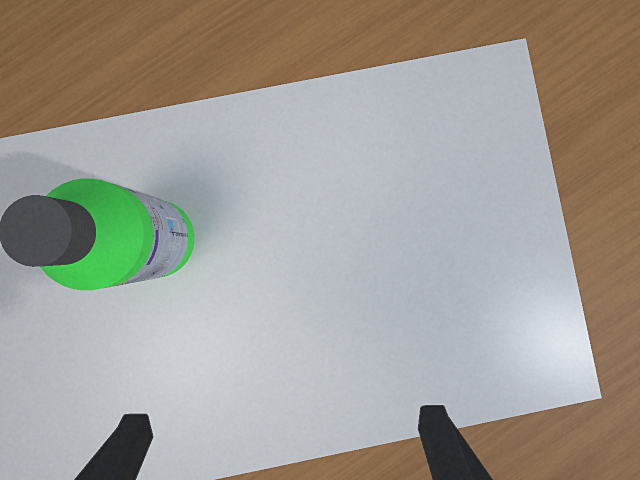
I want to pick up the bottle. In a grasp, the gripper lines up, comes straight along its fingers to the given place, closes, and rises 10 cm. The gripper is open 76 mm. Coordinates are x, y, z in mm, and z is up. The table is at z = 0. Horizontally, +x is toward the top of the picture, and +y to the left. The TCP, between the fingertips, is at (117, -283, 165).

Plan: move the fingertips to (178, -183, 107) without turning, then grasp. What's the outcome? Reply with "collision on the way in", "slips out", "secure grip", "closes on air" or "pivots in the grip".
secure grip

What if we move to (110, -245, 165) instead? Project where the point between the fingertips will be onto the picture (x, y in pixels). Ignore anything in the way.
(150, 448)

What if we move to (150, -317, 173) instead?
(408, 308)

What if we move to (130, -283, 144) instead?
(290, 354)
